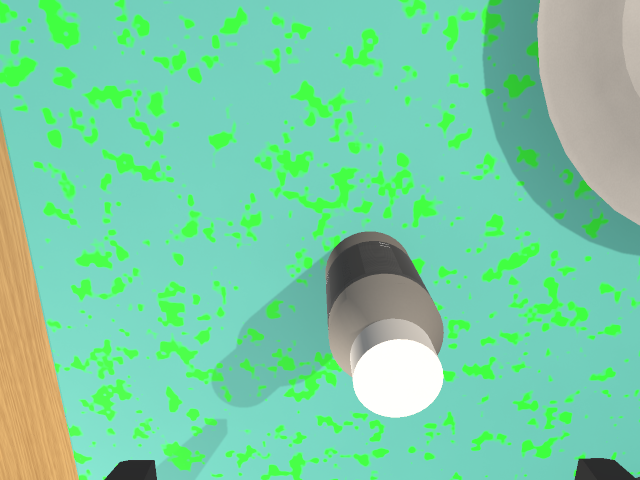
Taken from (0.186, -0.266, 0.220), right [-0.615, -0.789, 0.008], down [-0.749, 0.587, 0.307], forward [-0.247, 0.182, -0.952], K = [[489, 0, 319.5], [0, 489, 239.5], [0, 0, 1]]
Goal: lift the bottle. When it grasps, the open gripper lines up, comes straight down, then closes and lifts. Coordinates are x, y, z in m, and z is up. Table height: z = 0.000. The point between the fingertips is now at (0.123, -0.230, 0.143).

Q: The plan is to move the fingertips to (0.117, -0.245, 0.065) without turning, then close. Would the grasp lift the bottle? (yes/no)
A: no

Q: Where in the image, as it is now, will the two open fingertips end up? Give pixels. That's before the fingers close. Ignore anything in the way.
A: (270, 290) and (509, 290)
